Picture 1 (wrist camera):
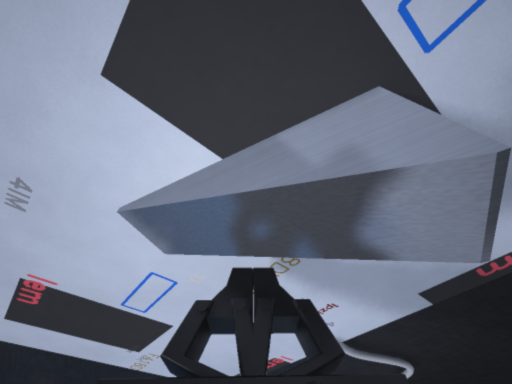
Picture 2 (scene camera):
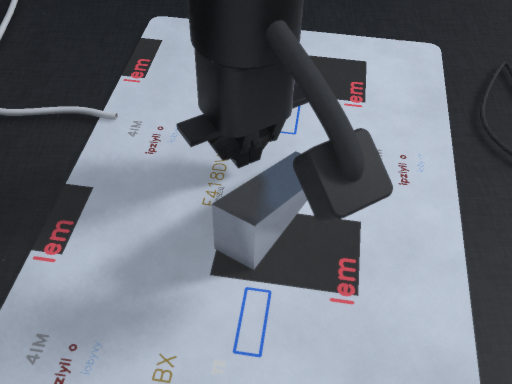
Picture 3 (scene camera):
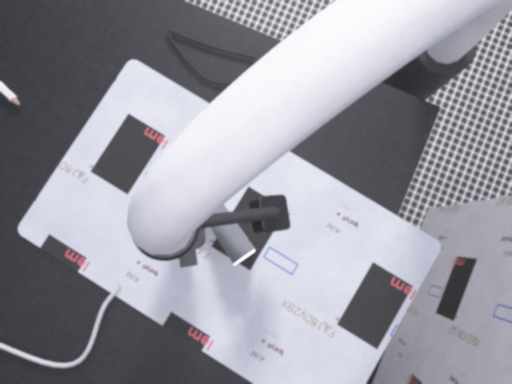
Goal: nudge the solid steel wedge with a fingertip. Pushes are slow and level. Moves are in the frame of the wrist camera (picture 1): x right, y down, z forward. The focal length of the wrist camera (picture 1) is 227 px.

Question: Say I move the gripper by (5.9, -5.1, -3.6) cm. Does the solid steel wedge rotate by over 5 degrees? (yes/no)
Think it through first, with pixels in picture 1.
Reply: The push goes from (252, 277) to (426, 166).
In picture 1, it goes mostly right.
The center of mass is at (289, 195).
The push's line passes below the center of mass.
Pushing right, below the center of mass, turns it counterclockwise.
Answer: yes

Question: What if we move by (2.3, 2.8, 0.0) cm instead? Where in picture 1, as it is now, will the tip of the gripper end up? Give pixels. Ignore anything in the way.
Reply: (299, 333)

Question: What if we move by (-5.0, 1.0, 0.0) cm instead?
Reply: (152, 296)
